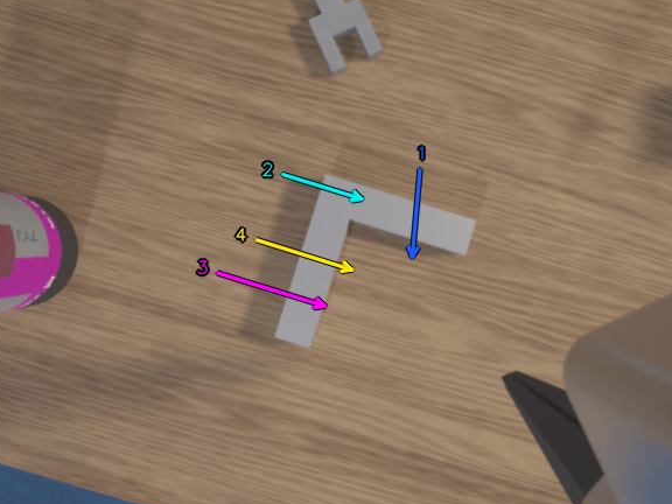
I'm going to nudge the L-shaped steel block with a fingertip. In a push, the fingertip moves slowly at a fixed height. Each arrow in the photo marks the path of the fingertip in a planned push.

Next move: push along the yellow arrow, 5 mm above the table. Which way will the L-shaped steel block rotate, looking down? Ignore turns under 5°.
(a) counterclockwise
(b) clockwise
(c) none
a
